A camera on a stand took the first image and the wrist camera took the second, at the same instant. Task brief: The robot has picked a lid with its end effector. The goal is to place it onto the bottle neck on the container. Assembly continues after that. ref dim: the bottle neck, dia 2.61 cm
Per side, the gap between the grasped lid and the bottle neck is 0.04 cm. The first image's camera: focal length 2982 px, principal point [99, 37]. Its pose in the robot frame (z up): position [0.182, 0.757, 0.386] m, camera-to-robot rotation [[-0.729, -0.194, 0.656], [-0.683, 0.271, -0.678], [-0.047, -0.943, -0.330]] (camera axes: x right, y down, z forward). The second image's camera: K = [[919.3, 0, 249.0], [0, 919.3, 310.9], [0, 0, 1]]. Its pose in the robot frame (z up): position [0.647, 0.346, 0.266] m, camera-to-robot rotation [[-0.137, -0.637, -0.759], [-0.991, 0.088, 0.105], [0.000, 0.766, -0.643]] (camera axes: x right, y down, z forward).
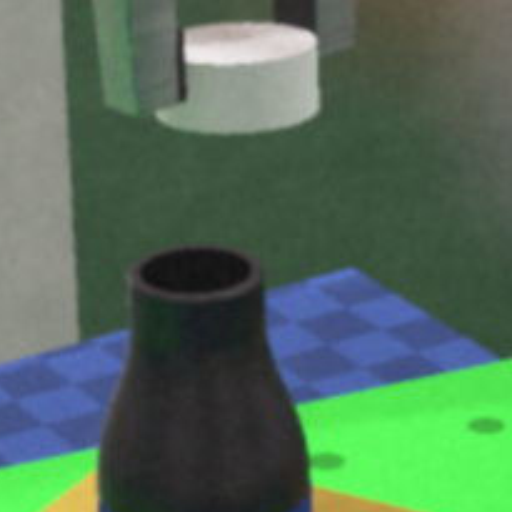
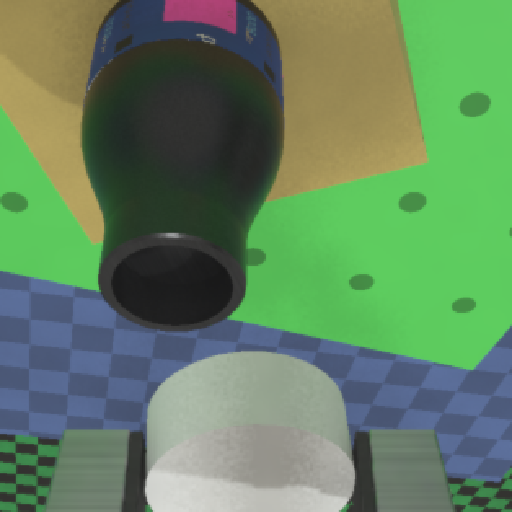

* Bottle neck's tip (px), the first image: [195, 270]
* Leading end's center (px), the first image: [237, 111]
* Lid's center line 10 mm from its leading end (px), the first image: [235, 59]
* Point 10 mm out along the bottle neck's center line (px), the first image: [193, 221]
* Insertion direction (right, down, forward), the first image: [0.05, 0.94, 0.33]
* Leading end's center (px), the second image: [246, 415]
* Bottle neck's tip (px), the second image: [172, 287]
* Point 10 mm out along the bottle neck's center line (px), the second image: [169, 332]
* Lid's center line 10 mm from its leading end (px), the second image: [249, 469]
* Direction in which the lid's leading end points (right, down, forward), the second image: [-0.06, -0.71, 0.70]
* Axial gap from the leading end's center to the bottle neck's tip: 27.9 mm
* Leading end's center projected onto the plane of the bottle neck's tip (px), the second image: [246, 281]
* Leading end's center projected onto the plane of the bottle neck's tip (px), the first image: [241, 248]
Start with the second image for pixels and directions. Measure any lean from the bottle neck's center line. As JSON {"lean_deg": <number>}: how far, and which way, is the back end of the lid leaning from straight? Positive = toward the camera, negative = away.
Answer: {"lean_deg": 4}
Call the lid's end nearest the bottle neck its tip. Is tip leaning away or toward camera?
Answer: away
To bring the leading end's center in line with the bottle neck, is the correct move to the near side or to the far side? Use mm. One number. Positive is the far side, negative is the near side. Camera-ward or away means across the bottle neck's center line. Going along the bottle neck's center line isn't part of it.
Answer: 2.3
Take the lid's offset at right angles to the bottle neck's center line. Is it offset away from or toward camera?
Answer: Toward
